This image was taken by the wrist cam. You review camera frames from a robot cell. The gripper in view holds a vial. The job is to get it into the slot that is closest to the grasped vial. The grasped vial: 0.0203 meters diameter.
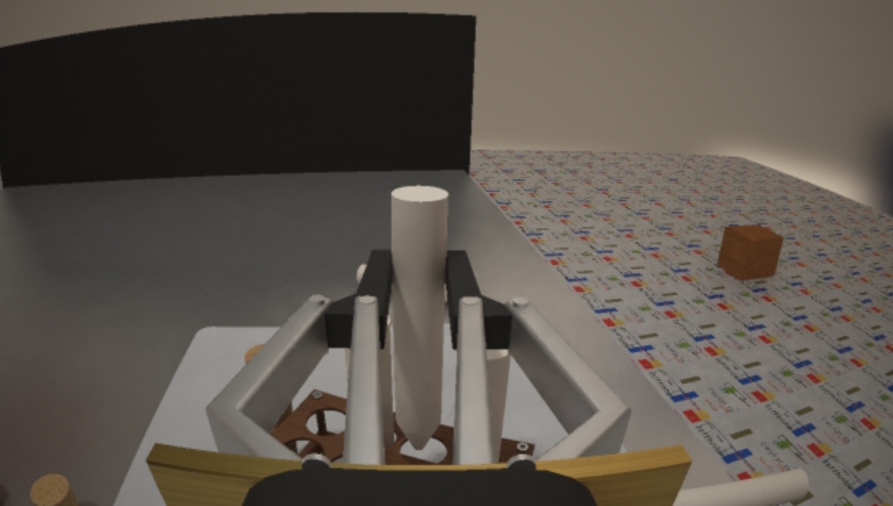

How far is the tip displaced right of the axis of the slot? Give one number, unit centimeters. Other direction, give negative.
-0.2
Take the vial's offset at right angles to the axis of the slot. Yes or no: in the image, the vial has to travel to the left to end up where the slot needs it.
No
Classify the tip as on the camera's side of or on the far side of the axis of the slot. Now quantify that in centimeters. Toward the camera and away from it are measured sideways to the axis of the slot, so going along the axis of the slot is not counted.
0.3 cm to the camera's side
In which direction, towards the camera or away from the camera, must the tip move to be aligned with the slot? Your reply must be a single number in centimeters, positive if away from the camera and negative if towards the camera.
+0.3
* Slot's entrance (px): (423, 449)
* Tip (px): (418, 446)
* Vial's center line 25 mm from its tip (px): (418, 406)
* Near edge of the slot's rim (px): (423, 466)
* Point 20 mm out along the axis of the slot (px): (423, 419)
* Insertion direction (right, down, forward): [-0.04, 0.95, 0.32]
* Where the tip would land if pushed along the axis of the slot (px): (418, 453)
